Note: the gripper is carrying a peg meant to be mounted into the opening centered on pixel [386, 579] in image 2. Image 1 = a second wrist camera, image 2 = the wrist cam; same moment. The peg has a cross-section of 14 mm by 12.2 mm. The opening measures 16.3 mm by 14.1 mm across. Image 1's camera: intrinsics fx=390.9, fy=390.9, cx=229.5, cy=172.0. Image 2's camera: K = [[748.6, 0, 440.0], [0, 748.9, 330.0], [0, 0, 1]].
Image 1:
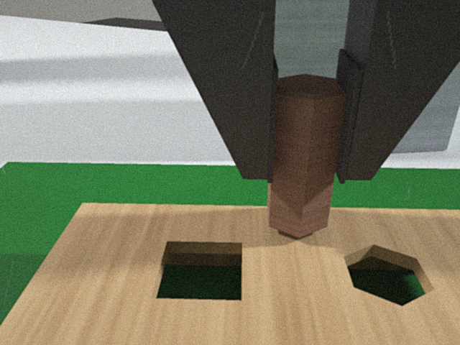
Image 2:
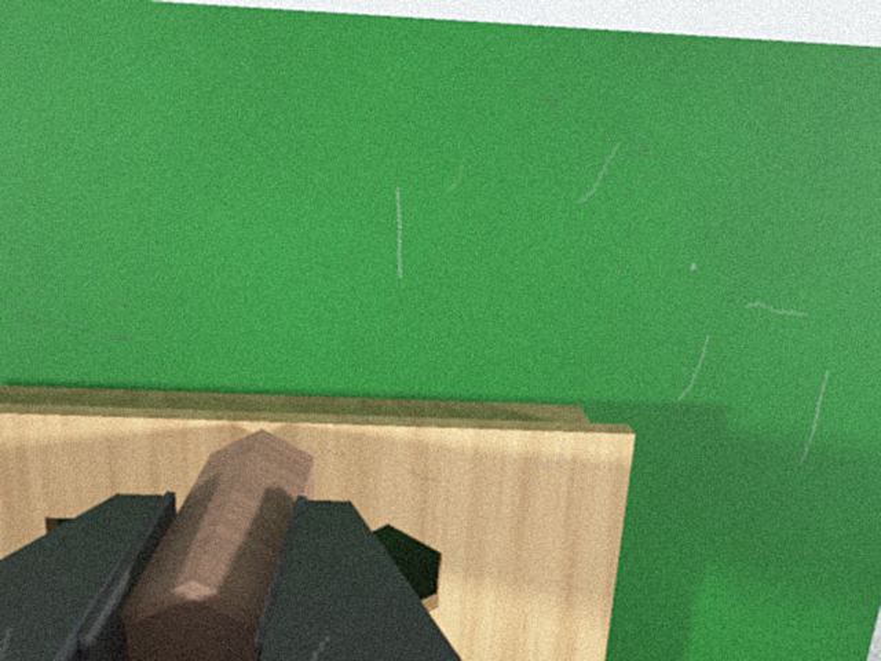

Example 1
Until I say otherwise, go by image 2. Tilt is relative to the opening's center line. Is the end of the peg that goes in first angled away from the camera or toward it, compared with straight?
toward
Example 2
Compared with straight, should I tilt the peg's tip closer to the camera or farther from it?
Farther from the camera.
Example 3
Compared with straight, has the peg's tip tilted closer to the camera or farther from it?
Closer to the camera.
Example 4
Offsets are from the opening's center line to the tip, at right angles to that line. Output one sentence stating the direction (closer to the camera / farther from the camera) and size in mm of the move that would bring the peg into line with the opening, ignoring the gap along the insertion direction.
Move it 12.0 mm farther from the camera.
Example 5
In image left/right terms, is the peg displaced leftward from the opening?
Yes
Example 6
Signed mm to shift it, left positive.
-17.3 mm
